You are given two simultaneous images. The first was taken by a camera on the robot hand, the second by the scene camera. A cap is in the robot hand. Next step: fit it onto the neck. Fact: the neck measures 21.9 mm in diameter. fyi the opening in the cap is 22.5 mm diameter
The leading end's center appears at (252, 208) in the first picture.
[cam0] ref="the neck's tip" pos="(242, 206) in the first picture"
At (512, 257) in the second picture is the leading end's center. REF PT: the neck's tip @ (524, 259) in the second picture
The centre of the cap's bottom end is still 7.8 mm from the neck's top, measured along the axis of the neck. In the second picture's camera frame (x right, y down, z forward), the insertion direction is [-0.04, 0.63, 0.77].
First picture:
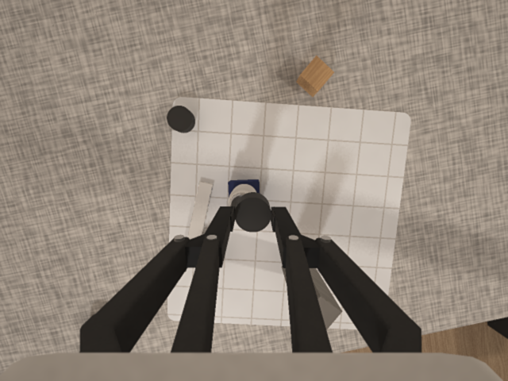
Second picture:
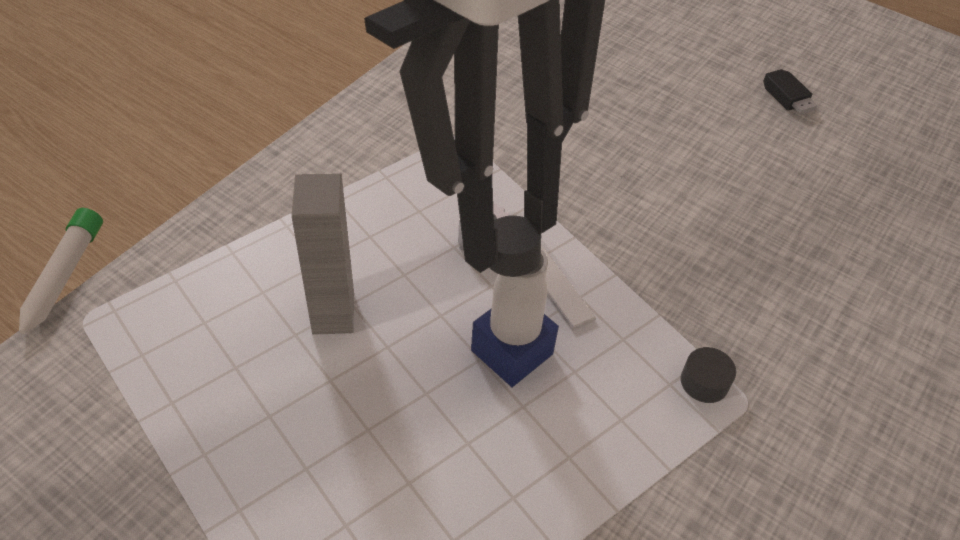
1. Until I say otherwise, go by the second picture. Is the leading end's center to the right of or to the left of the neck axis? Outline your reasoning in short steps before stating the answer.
Leading end at (512, 257), neck at (524, 259)
Gap along the axis ≈ 7.8 mm
Pushed straight on, it lands at (511, 268)
Its miss has a component of 11.8 px to the left
Scale that way ≈ 2.17 px/mm
Offset = 11.8 / 2.17 = 5.4 mm
=> left

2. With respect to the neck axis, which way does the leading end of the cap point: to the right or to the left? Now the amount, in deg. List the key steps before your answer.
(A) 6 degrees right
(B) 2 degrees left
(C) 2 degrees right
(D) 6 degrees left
Leading end at (512, 257)
10 mm back along its center line: (512, 241)
If it were straight, that would be at (514, 243)
The difference has a component of 2.2 px to the left
At about 2.26 px/mm, that's 2.2 / 2.26 = 1.0 mm
Its rear end leans asin(1.0 / 10) = 6° that way, so its leading end points to the right
=> A

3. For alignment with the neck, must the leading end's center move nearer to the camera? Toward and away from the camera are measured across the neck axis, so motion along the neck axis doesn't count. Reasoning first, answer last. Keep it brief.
Leading end at (512, 257), neck at (524, 259)
Gap along the axis ≈ 7.8 mm
Pushed straight on, it lands at (511, 268)
Its miss has a component of 10.2 px nearer to the camera
Scale that way ≈ 1.66 px/mm
Offset = 10.2 / 1.66 = 6.1 mm
=> no

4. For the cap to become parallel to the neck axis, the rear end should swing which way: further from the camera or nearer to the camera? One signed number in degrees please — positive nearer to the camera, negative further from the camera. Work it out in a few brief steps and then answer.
If it were straight, the cap would be seen about 40° from end-on
It's seen about 46° from end-on
Its rear end leans 46 - 40 = 6° further from the camera, so its leading end points nearer to the camera
=> 6
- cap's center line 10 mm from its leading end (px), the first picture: (252, 213)
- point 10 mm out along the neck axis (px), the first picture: (241, 209)
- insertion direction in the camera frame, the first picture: [-0.02, -0.11, 0.99]
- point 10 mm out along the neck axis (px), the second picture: (526, 245)
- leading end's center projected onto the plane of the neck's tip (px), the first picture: (252, 206)

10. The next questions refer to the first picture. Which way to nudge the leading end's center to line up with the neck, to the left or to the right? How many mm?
8.2 mm left

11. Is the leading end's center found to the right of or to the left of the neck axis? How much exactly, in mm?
8.2 mm right
